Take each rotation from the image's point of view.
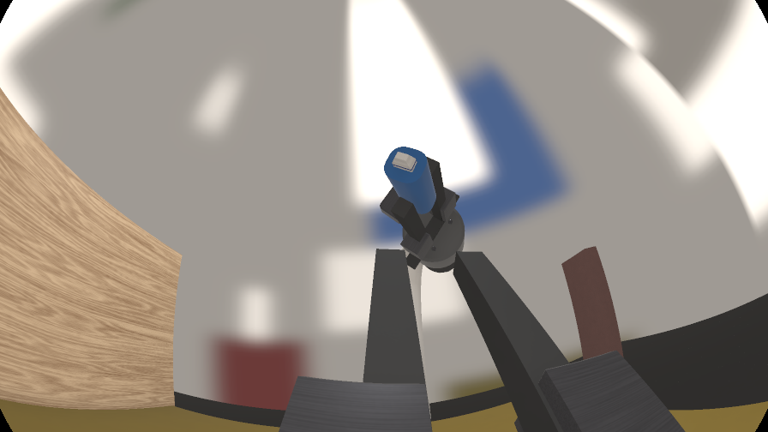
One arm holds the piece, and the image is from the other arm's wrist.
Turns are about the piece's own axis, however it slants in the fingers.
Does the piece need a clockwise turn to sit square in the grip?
Yes
